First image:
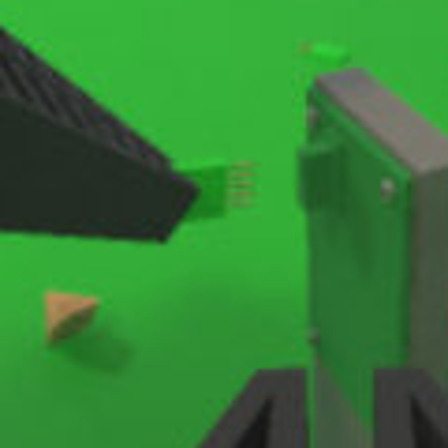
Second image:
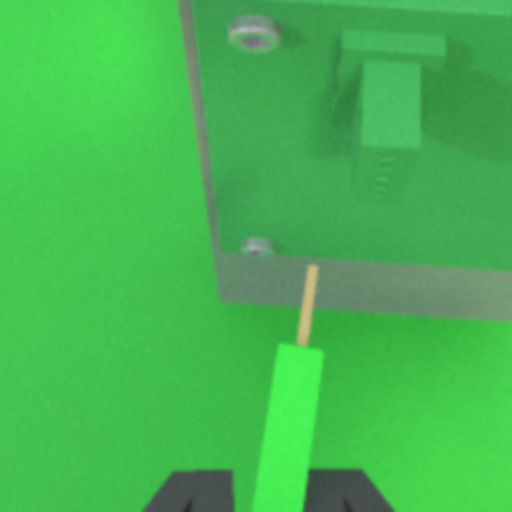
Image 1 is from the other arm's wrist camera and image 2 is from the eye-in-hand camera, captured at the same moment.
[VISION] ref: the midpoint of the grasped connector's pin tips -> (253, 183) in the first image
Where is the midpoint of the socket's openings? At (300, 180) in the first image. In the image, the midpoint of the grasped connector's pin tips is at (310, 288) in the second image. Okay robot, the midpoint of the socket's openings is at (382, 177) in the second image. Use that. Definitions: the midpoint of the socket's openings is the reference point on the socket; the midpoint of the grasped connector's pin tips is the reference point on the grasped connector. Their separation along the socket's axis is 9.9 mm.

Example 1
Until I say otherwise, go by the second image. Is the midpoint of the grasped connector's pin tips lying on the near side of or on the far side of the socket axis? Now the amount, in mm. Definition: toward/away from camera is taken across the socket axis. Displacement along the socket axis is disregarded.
1.1 mm to the far side
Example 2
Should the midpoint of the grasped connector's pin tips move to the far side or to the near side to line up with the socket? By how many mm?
1.1 mm to the near side
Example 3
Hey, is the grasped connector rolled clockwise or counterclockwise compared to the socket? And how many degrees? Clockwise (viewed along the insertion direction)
0.0°
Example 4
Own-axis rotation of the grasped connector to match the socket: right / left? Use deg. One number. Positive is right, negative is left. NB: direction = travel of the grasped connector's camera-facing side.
0.0
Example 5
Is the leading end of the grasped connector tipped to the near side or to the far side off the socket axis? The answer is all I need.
far side
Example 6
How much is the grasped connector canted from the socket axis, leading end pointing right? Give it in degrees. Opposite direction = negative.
5.1
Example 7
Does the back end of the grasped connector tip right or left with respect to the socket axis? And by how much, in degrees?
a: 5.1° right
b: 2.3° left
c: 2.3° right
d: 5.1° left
d
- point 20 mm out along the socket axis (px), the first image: (222, 201)
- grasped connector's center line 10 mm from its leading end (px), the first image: (213, 188)
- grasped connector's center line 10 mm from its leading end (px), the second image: (293, 407)
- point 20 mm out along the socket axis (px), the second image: (378, 414)
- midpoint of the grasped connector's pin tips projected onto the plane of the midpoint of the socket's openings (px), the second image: (316, 177)
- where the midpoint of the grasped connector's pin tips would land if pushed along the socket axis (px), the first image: (290, 173)
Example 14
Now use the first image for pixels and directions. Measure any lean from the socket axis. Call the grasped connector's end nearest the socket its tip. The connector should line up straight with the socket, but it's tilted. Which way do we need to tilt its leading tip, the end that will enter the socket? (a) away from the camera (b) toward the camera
a
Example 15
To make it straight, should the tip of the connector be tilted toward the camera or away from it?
The tip should be tilted 1.7° away from the camera.
